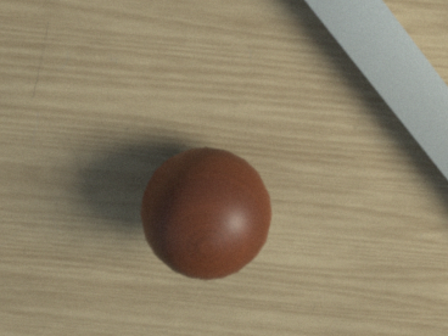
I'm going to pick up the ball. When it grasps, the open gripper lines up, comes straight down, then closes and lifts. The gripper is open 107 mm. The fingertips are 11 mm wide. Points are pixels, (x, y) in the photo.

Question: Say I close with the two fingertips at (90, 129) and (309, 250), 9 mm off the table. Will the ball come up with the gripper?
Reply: Yes.
